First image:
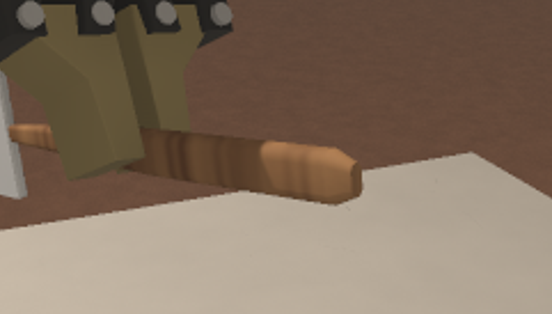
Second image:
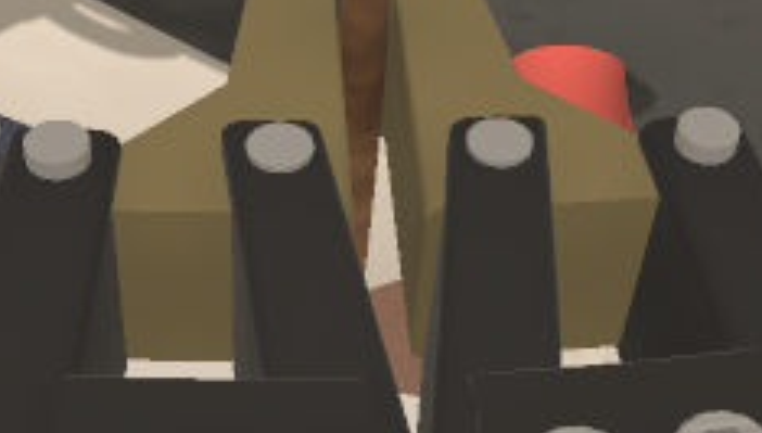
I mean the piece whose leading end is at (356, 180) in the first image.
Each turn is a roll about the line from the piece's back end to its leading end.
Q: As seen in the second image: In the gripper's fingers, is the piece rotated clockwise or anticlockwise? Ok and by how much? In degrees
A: clockwise, 10°
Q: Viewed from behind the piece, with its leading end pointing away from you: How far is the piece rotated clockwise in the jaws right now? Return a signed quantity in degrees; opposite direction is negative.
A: +10
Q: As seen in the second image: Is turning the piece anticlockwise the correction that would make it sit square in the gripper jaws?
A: yes
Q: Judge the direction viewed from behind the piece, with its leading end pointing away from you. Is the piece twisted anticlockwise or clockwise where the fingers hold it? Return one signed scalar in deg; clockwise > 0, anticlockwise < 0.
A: +10
